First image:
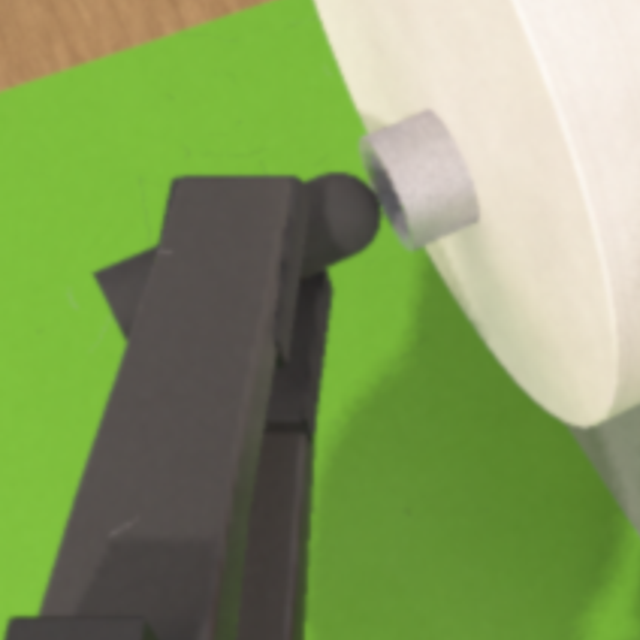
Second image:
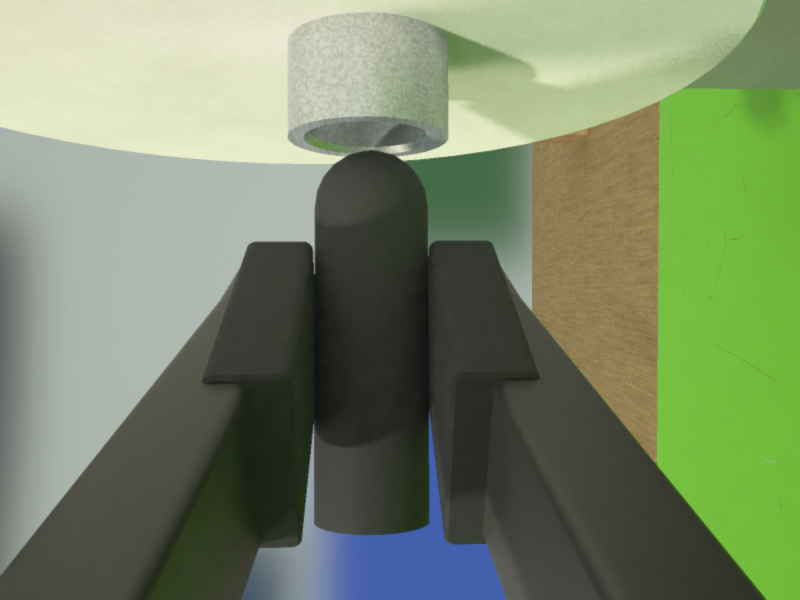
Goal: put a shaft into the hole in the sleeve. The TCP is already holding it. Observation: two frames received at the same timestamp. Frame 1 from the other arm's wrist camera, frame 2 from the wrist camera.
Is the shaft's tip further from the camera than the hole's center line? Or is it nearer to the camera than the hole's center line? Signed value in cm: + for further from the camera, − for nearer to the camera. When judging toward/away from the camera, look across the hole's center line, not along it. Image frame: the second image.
0.06
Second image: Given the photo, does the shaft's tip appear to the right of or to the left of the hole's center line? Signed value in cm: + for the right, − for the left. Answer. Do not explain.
0.05
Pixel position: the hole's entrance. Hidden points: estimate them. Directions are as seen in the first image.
[386, 194]
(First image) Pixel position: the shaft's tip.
[376, 198]
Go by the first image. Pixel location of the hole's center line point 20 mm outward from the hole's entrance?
[299, 233]
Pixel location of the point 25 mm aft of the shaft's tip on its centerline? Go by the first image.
[267, 246]
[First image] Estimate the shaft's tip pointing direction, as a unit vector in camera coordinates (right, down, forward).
[0.87, -0.43, 0.24]
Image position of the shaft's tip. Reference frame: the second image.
[371, 152]
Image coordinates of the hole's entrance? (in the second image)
[368, 139]
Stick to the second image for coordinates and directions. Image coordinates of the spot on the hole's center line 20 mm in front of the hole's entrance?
[368, 262]
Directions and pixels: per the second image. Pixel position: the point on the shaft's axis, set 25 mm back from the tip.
[371, 307]
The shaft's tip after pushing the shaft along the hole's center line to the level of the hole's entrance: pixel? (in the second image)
[371, 140]
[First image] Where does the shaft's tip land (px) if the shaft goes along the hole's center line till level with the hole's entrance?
[385, 194]
